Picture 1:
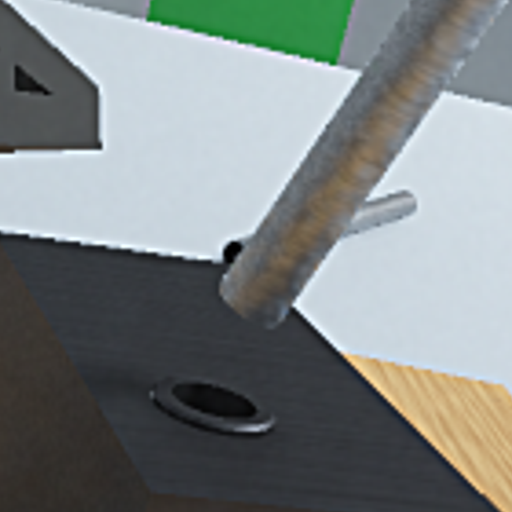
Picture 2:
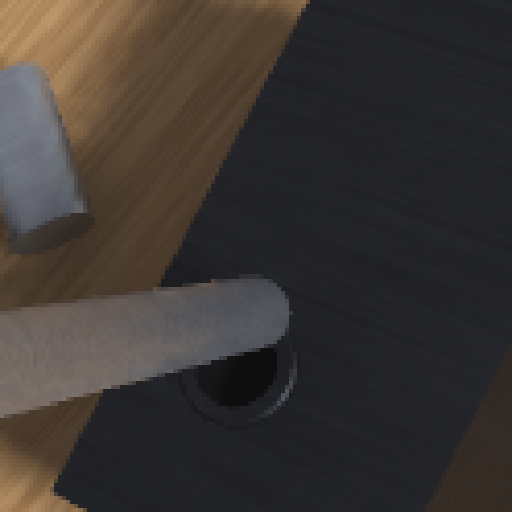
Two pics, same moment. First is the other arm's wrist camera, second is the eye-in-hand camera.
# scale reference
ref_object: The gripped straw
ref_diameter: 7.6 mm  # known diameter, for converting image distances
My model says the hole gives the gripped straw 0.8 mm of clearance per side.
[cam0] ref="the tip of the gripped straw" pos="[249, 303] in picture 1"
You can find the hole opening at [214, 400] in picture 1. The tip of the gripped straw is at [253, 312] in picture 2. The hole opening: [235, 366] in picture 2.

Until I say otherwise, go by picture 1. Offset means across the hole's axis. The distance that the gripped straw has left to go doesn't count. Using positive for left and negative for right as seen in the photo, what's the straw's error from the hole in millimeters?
-1.1 mm

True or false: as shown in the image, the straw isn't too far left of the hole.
True

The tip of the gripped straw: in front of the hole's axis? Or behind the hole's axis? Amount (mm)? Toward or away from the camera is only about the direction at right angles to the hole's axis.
Behind, 6.0 mm

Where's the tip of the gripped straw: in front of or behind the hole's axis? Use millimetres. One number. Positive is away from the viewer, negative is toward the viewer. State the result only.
6.0

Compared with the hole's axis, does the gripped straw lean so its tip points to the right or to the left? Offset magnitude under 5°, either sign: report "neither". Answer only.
Left

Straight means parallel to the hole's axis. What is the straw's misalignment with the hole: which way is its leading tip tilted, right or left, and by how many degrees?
Left, 18 degrees

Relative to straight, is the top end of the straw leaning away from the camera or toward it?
It leans 10 degrees toward the camera.

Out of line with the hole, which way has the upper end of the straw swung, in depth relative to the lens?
Toward the lens
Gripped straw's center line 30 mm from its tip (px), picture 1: [405, 76]
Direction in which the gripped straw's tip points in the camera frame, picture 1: [-0.44, 0.78, 0.45]
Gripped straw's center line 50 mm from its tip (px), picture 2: [88, 345]
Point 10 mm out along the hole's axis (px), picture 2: [201, 341]
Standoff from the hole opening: 9.6 mm
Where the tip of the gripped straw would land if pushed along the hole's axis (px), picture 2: [284, 337]
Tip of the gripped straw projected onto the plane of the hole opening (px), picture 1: [228, 384]

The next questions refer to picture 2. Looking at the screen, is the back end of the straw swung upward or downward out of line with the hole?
downward

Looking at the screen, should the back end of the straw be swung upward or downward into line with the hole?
upward
